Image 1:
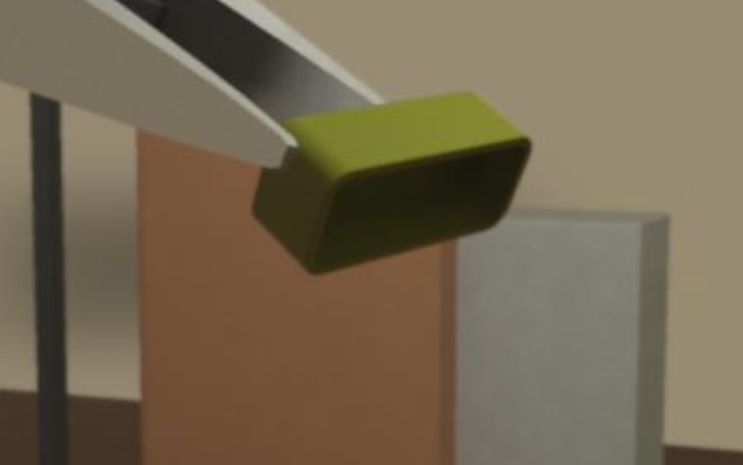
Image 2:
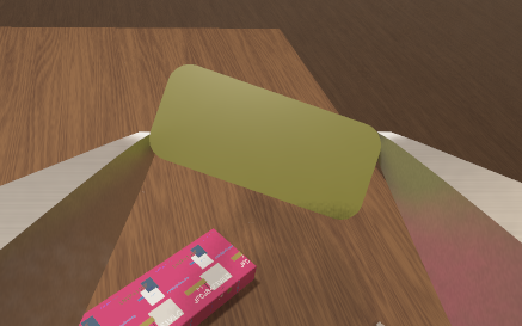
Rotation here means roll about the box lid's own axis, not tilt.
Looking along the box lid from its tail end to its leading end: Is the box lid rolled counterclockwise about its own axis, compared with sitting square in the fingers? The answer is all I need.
no
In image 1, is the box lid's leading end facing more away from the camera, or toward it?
toward
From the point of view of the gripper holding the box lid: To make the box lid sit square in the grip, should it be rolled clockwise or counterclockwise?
counterclockwise
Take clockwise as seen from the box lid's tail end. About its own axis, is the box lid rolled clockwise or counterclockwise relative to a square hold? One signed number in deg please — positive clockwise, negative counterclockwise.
19.1
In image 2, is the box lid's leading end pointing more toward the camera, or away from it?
away
